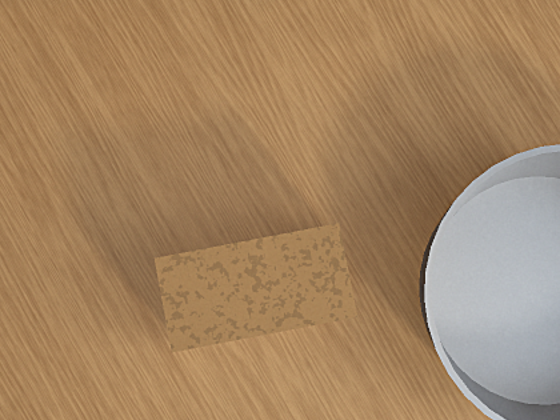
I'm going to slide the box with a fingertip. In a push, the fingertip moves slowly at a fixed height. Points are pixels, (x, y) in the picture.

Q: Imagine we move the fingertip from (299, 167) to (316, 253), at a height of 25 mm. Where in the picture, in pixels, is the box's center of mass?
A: (253, 285)

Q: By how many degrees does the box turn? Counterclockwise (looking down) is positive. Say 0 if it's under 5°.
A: -14
